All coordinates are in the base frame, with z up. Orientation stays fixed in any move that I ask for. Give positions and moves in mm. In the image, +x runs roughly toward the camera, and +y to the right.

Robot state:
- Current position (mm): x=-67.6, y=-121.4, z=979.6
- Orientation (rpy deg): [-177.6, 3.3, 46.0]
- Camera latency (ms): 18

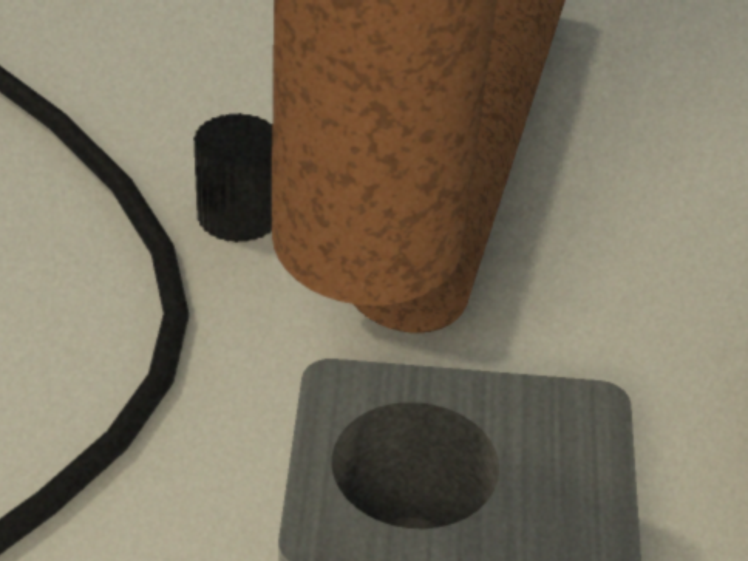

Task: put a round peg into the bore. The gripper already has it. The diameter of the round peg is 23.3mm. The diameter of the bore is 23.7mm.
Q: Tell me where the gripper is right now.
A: x=-67.6, y=-121.4, z=979.6
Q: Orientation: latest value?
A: [-177.6, 3.3, 46.0]
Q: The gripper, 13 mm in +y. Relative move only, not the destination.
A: x=0.0, y=13.0, z=0.0
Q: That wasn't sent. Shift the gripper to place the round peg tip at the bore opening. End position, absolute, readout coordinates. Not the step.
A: x=-67.6, y=-112.9, z=940.1
